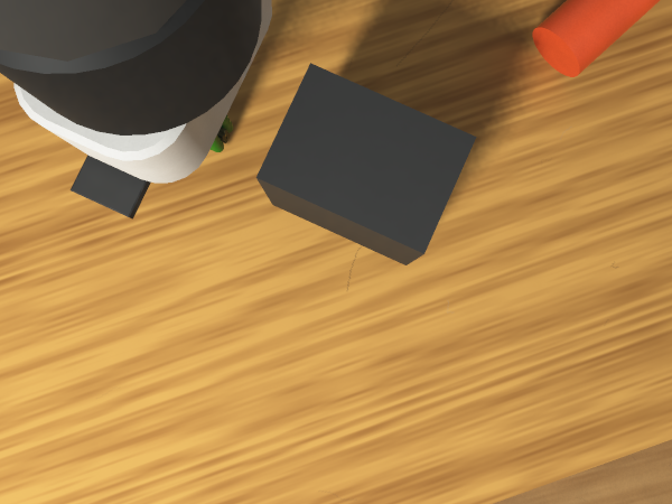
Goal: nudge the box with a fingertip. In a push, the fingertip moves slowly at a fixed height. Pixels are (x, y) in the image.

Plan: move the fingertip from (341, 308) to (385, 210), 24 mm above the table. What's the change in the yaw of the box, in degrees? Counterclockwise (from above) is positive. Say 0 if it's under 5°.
23
